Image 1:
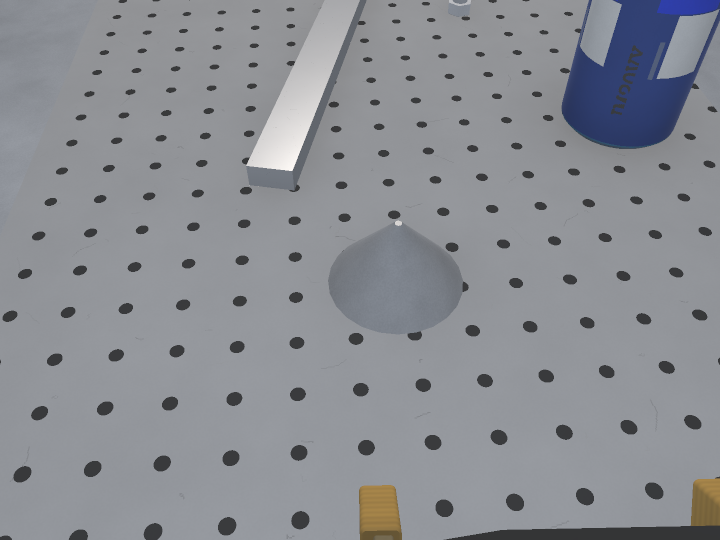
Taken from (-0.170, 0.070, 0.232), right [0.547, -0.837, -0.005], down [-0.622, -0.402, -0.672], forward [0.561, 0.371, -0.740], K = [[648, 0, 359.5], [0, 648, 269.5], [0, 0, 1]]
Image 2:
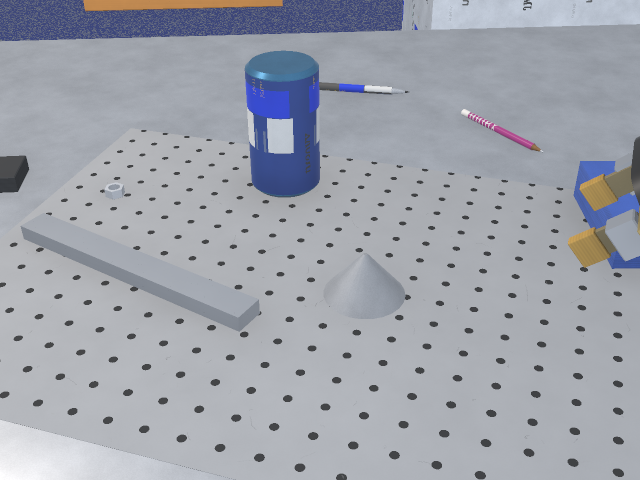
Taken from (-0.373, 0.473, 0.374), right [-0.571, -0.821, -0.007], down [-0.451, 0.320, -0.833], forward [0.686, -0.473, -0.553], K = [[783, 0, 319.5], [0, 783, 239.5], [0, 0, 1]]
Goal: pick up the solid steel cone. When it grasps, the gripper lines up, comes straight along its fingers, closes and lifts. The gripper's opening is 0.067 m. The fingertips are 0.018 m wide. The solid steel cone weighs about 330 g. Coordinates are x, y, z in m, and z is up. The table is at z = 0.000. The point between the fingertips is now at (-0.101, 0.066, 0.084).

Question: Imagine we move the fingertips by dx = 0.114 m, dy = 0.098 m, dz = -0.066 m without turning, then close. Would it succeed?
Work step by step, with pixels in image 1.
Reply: Open fingertips: (335, 254) and (481, 251)
Their height above the table: 0.018 m
Way in: clear.
The fingers overlap it by 0.015 m from their tips.
They meet a corner or a slope.
That's too steep for friction to hold.
Answer: No.

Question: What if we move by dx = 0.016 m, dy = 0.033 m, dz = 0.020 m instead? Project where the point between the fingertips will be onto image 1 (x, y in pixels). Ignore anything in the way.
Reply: (454, 358)

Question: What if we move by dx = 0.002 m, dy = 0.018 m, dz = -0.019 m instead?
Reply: (465, 506)

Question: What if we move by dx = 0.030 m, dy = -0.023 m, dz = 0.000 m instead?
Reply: (683, 471)
